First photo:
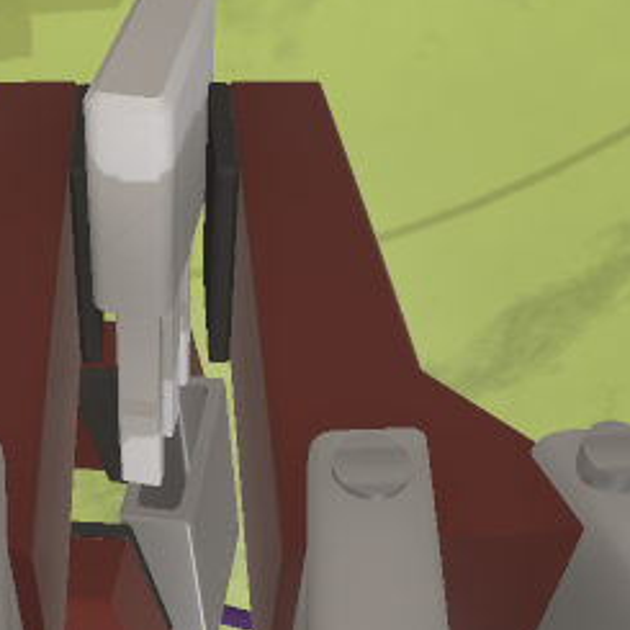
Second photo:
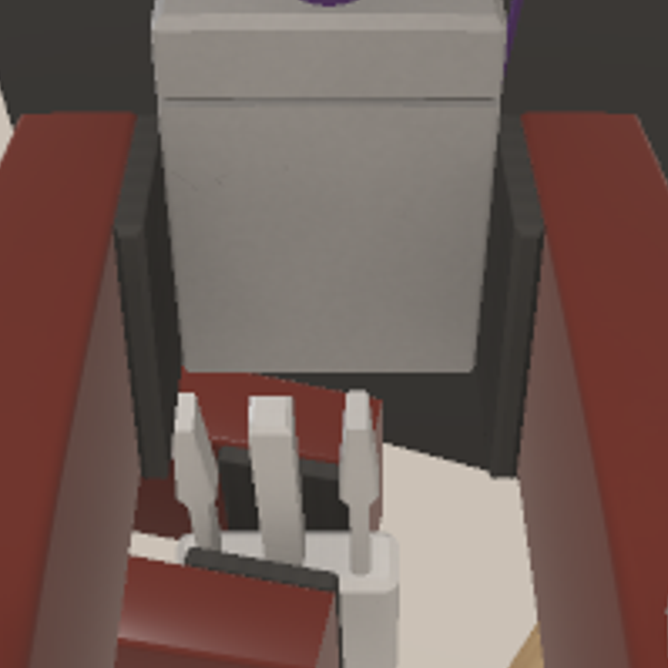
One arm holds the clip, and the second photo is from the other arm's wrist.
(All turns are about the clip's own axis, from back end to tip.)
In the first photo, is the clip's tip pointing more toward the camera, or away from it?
away

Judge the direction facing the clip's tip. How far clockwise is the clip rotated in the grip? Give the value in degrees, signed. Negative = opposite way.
-12

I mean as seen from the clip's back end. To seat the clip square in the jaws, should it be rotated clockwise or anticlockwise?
anticlockwise
